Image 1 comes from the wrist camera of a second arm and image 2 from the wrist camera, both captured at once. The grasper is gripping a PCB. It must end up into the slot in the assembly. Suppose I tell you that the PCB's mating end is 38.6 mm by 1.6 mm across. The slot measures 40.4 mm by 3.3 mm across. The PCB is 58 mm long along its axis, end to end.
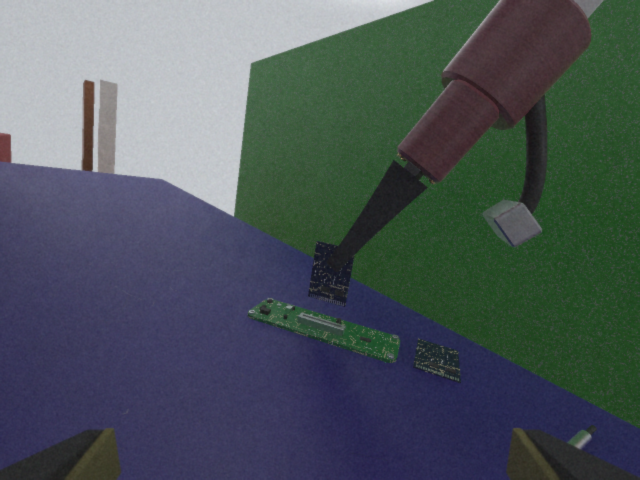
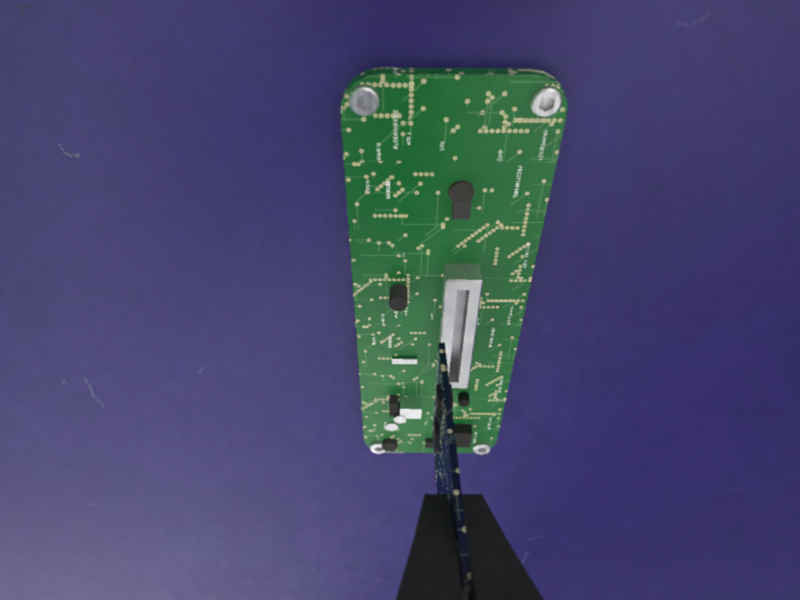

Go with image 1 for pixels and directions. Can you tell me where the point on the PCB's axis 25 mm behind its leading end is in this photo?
(330, 277)
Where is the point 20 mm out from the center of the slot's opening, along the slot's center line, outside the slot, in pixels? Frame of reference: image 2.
(462, 395)
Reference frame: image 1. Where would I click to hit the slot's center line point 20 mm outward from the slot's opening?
(325, 301)
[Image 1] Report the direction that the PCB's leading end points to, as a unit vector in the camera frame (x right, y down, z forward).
[-0.15, 0.96, 0.24]
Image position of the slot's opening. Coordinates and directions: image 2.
(458, 339)
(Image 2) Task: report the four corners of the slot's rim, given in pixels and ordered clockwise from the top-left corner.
(457, 289), (469, 289), (458, 382), (448, 382)
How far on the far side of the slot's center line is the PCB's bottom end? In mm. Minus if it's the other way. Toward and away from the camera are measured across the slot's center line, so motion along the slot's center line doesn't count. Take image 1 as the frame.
6.5
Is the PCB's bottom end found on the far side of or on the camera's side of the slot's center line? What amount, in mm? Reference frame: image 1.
6.5 mm to the far side
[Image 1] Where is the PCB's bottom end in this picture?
(326, 301)
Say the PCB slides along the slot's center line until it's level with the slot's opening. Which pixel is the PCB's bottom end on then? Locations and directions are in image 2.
(435, 340)
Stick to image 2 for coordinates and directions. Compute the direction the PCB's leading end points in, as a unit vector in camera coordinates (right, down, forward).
[-0.03, -0.70, 0.72]
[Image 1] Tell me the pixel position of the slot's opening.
(321, 320)
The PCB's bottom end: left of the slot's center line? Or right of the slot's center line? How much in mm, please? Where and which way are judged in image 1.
1.2 mm right
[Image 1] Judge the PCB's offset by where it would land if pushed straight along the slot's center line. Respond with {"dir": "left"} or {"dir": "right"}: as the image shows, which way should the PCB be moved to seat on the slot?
{"dir": "left"}
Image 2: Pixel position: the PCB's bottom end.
(437, 389)
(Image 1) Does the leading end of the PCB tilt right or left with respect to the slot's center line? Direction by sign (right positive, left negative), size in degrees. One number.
1
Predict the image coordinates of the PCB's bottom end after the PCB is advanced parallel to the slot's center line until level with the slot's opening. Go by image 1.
(323, 318)
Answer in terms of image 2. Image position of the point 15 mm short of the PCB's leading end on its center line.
(442, 437)
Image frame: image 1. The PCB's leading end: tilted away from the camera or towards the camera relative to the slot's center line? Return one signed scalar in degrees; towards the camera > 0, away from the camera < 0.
-2
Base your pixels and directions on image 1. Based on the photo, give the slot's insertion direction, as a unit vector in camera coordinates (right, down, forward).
[-0.16, 0.97, 0.20]
